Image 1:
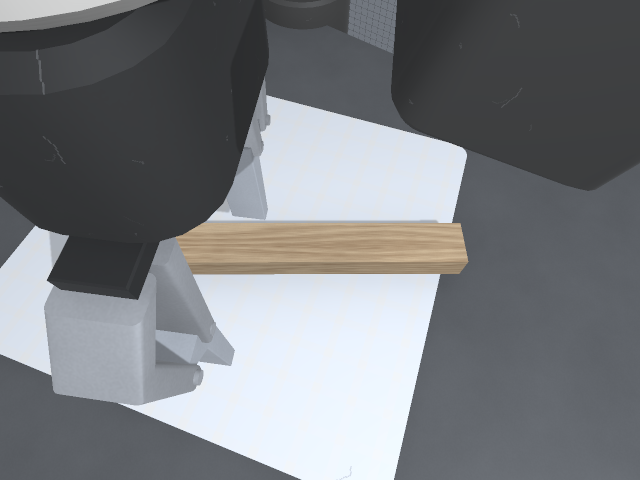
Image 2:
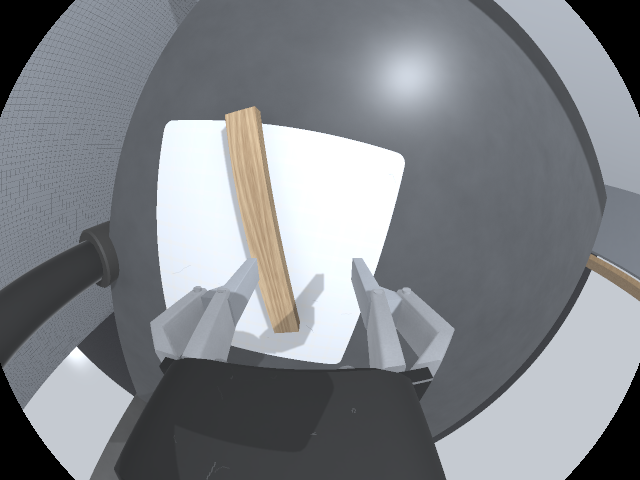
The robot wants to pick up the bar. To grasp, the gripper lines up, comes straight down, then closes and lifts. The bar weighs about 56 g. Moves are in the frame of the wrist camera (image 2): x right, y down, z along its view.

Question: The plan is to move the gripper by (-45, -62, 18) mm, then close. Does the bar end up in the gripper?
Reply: Yes.

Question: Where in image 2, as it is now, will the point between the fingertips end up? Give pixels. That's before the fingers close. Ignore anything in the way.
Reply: (251, 189)

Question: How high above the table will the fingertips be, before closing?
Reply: 11 mm
